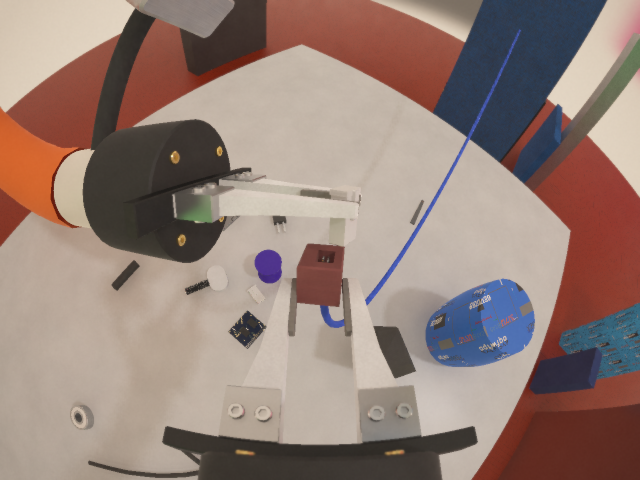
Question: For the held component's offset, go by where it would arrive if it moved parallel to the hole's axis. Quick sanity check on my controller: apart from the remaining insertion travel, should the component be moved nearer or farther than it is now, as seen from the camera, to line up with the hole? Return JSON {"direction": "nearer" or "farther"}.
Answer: {"direction": "nearer"}

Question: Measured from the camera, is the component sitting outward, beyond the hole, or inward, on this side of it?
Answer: Outward

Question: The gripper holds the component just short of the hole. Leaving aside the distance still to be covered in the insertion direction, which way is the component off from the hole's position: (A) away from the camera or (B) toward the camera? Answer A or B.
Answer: A

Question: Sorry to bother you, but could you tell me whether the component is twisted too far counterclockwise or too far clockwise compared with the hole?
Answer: Clockwise

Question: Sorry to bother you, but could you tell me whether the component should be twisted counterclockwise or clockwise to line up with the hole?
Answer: Counterclockwise

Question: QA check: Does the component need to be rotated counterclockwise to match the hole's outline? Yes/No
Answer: Yes

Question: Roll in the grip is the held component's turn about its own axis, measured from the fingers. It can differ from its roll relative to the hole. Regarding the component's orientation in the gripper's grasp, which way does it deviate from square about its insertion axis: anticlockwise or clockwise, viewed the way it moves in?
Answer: Clockwise

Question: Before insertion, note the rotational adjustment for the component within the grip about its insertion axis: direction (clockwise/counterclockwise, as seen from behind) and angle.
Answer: Counterclockwise, 20°

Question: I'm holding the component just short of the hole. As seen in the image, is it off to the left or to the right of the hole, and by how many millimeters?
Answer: To the right, 6.2 mm

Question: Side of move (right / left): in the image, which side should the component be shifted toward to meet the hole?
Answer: Left
